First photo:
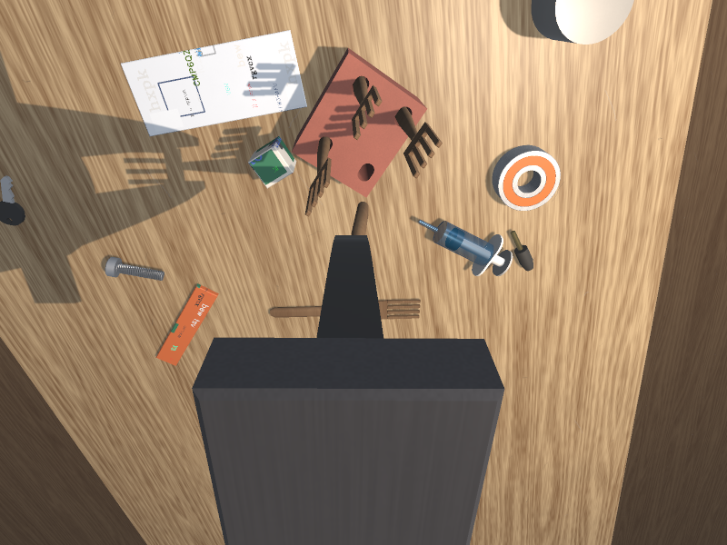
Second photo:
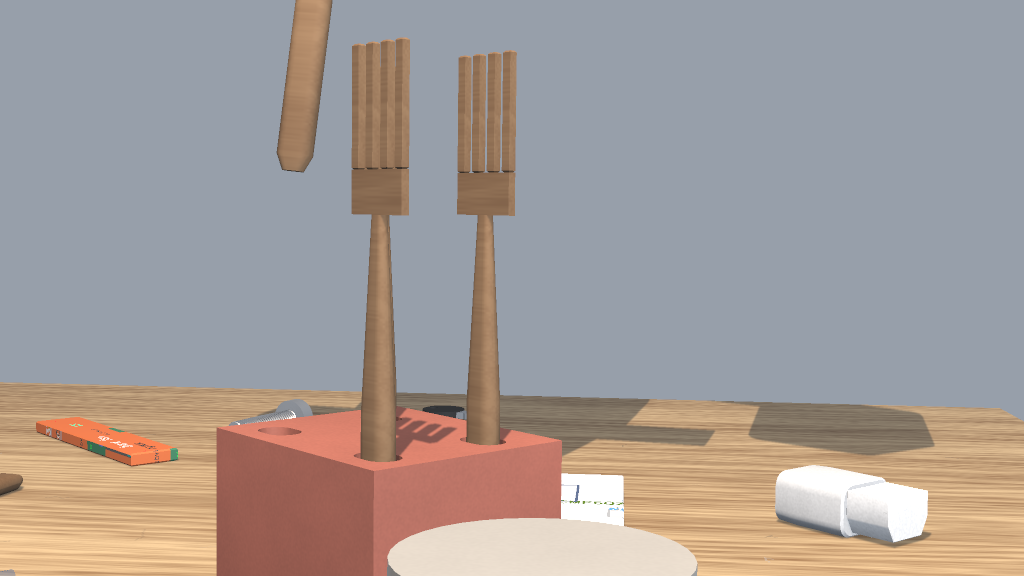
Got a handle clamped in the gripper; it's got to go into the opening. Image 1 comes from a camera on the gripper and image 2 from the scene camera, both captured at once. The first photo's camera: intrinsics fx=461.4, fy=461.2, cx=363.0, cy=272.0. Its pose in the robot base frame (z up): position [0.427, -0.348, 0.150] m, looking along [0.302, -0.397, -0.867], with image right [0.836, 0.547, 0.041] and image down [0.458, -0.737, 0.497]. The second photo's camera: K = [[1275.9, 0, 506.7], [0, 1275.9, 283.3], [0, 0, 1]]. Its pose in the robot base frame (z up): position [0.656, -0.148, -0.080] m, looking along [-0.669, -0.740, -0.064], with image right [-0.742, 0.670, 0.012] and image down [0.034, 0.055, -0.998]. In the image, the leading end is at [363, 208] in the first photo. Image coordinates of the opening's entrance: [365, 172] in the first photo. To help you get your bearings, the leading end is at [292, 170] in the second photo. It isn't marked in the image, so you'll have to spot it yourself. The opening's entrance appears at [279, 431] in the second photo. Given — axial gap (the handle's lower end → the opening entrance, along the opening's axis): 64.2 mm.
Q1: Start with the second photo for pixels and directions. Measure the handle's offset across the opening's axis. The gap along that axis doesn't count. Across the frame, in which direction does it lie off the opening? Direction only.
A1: right
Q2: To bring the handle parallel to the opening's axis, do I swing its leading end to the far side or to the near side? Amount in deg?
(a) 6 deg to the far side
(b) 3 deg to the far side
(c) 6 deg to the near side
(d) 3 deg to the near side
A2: b
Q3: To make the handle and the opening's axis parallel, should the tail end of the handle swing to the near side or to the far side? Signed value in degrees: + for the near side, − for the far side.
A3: 3
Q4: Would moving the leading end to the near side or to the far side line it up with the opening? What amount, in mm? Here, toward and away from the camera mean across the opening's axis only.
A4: 3.2 mm to the near side
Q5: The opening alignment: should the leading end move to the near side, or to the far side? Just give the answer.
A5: near side
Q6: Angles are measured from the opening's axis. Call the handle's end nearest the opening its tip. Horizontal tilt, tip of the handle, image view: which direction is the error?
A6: Left
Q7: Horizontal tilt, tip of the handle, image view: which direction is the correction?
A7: Right
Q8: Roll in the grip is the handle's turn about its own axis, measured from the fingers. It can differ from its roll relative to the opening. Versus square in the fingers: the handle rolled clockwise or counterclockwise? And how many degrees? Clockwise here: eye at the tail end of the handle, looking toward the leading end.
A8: 2 deg counterclockwise
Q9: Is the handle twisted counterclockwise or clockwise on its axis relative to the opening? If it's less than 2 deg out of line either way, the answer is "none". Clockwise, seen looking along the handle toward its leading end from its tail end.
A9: counterclockwise
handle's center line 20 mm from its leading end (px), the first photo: [361, 220]
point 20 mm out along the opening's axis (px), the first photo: [367, 182]
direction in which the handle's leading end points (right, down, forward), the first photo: [0.05, -0.42, 0.91]
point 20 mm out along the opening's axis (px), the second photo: [279, 350]
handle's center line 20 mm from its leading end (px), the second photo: [302, 90]
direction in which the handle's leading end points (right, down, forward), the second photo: [-0.12, 0.99, -0.01]
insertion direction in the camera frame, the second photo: [-0.01, 1.00, 0.06]
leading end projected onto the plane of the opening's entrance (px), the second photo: [292, 428]
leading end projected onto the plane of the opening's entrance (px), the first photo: [359, 170]
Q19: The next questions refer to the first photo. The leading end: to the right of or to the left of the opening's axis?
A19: left
